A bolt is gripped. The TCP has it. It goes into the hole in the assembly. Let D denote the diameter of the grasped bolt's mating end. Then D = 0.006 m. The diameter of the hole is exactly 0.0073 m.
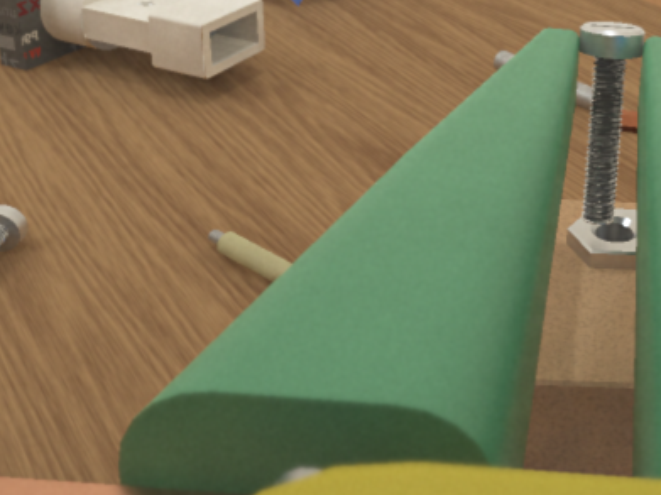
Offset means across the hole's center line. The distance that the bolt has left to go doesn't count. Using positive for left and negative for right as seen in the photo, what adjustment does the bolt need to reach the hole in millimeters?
-3 mm
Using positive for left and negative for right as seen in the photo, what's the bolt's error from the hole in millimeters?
+3 mm
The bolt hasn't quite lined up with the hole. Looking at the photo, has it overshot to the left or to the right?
It has overshot to the left.
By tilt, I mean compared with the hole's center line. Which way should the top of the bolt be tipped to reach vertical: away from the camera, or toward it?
toward
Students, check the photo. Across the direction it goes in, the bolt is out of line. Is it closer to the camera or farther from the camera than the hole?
Closer
